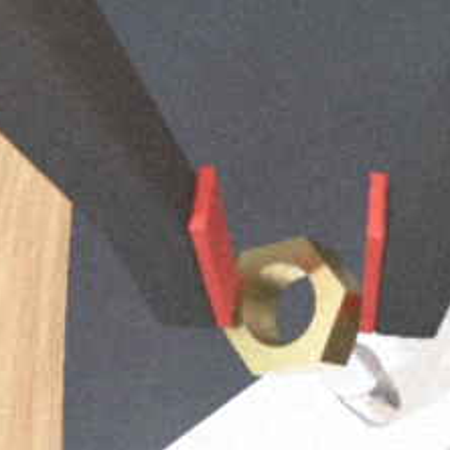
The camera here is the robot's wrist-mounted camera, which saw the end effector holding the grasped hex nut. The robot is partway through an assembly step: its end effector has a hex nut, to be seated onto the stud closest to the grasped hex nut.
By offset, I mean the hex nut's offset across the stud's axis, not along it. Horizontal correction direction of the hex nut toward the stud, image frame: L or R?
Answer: R
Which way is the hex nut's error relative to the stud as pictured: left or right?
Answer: Left
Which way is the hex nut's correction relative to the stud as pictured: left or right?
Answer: Right
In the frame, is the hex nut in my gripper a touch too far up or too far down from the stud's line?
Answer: up
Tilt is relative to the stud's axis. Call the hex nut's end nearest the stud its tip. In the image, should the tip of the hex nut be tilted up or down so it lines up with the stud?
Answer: down
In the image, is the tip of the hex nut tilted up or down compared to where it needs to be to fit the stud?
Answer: up
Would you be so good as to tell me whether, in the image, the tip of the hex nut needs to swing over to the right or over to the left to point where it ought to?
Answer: It needs to swing 15° over to the left.
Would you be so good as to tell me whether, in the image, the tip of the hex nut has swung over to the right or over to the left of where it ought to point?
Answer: It has swung 15° over to the right.
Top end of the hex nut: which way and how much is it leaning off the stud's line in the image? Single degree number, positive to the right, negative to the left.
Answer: -15°
